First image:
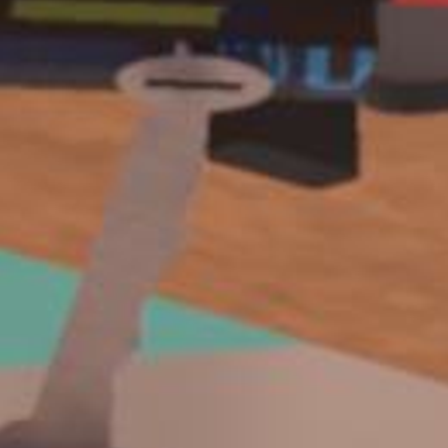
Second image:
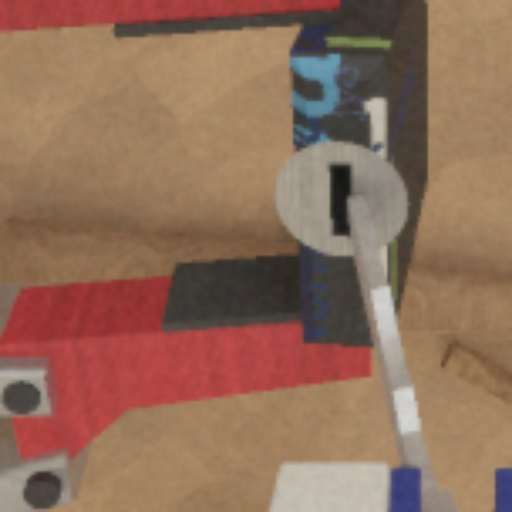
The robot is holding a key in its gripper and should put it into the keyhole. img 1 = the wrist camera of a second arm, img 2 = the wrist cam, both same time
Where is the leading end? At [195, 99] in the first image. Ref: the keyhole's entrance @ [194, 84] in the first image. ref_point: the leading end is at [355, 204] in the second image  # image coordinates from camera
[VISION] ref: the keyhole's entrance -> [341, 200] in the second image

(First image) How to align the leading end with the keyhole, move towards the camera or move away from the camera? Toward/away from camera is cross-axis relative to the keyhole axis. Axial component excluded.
towards

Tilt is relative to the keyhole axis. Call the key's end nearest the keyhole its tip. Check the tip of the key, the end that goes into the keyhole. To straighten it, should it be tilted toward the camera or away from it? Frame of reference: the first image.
Away from it

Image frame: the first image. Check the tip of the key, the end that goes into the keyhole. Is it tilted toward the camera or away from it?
Toward the camera

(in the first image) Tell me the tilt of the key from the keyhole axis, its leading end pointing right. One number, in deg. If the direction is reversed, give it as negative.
17.5

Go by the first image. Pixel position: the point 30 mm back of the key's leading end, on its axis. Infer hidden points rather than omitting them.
[88, 395]

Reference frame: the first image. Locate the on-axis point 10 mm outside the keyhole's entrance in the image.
[189, 186]

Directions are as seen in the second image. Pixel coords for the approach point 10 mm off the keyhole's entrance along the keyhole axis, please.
[322, 257]

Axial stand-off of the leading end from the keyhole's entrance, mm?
0.9 mm

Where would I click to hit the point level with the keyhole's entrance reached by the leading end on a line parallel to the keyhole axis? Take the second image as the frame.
[357, 199]

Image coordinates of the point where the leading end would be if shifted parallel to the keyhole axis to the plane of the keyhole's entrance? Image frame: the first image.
[196, 91]

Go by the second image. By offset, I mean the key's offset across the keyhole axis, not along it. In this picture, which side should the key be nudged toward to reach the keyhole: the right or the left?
It should be nudged toward the left.
